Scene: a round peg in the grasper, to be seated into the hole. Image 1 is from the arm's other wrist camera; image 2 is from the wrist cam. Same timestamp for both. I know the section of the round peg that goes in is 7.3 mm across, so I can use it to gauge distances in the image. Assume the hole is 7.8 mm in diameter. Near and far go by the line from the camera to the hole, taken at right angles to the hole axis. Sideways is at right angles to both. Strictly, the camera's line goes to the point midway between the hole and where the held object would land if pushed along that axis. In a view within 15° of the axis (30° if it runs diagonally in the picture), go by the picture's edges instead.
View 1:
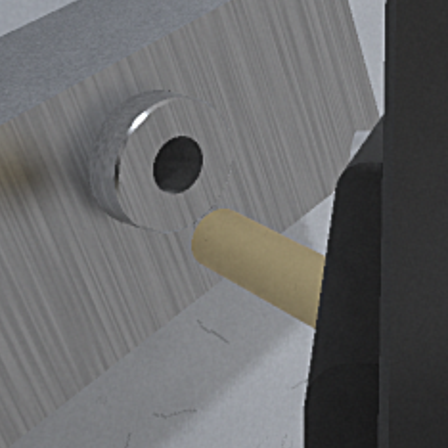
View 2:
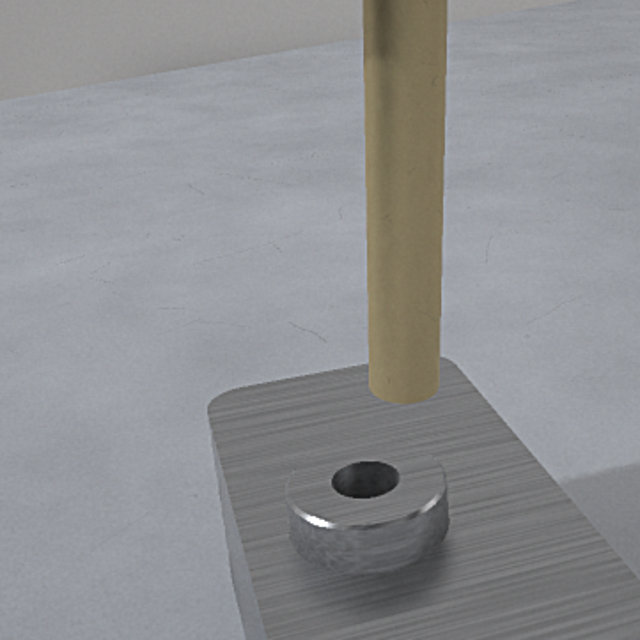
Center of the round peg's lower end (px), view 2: (404, 383)
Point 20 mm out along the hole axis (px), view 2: (352, 317)
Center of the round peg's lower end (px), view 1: (218, 237)
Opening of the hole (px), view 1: (178, 165)
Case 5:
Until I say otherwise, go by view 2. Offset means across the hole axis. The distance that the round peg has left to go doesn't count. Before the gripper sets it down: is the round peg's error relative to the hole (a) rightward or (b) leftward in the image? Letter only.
a
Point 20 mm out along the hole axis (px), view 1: (280, 193)
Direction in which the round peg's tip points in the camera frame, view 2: [0.00, 0.89, 0.46]
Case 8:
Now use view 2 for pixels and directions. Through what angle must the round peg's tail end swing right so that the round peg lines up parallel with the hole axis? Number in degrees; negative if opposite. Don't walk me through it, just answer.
-3.1
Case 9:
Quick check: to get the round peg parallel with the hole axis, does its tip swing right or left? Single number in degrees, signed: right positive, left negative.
3.1
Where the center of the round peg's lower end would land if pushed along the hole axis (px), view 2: (411, 503)
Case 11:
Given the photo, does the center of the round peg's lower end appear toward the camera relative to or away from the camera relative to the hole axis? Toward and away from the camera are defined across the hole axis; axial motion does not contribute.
Toward
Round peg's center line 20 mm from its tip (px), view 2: (404, 204)
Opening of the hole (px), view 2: (365, 479)
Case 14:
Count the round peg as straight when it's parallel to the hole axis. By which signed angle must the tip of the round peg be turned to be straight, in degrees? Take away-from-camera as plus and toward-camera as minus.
-6.1°
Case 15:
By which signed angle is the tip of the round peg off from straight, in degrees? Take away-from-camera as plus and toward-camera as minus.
+6.1°
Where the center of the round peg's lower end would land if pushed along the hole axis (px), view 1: (145, 213)
